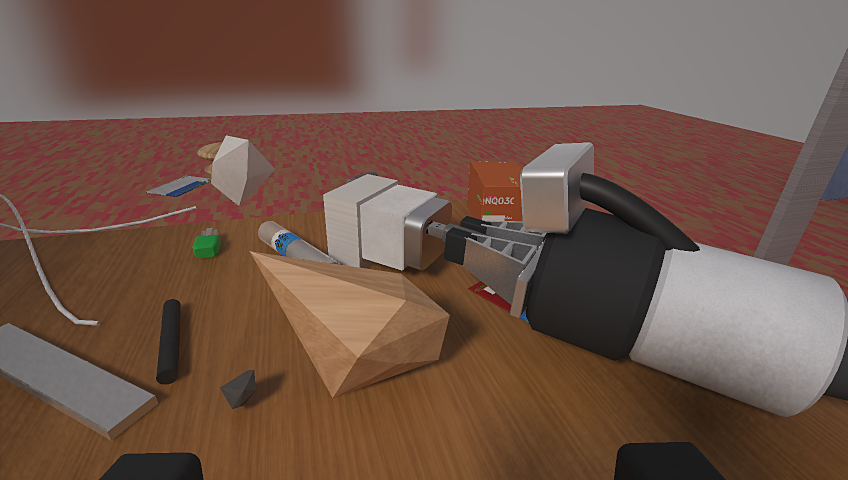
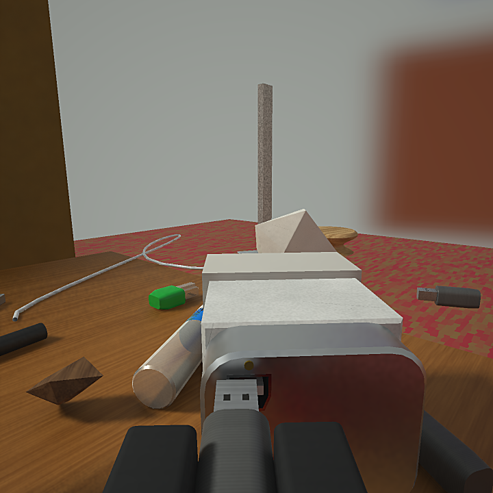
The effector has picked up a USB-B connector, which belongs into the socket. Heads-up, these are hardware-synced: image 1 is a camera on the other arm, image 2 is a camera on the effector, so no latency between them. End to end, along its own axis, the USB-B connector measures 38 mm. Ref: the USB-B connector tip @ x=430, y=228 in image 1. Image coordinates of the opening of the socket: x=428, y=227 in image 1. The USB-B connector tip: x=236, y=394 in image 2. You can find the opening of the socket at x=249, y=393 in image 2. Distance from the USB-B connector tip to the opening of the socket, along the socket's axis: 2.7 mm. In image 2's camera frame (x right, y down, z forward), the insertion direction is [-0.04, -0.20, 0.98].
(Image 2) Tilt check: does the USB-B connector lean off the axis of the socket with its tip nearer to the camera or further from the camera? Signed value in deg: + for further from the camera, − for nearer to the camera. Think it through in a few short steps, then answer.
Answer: If it were straight, the USB-B connector would be seen about 34° from end-on
It's seen about 37° from end-on
Its tail end leans 37 - 34 = 3° further from the camera, so its tip points nearer to the camera
Final answer: -3
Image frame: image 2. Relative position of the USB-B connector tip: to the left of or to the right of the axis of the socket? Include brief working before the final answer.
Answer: Tip at x=236, y=394, socket at x=249, y=393
Gap along the axis ≈ 2.7 mm
Pushed straight in, it lands at x=236, y=386
Its miss has a component of 12.3 px to the left
Scale that way ≈ 4.69 px/mm
Offset = 12.3 / 4.69 = 2.6 mm
Final answer: Left
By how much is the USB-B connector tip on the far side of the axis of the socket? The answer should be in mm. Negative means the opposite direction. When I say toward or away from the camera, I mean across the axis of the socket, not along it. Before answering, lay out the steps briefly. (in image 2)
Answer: Image 2: tip at x=236, y=394, socket at x=249, y=393
Image 1: tip at x=430, y=228, socket at x=428, y=227
Let g be the gap along the axis, d the offset away from image 2's camera, and s the offset to the right in image 2
s ≈ -2.6 mm
In image 2 it looks 0.0 mm out along the axis: 0.56 g + 0.83 d + 0.02 s = 0.0
In image 1 it looks 1.2 mm out along the axis: 0.91 g + 0.21 d + 0.35 s = 1.2
Solving: g = 2.7 mm, d = -1.8 mm
Final answer: -1.8
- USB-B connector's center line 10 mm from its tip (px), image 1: x=443, y=232
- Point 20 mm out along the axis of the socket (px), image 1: x=455, y=234
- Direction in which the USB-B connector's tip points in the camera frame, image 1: [-0.87, -0.29, 0.41]
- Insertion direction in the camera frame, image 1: [-0.88, -0.24, 0.41]
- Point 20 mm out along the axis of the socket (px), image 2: x=255, y=469
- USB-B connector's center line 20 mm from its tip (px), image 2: x=236, y=480
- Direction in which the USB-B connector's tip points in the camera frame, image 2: [-0.02, -0.24, 0.97]
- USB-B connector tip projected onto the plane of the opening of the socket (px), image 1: x=427, y=227
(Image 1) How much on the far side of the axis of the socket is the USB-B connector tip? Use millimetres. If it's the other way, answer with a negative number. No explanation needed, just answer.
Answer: -3.1
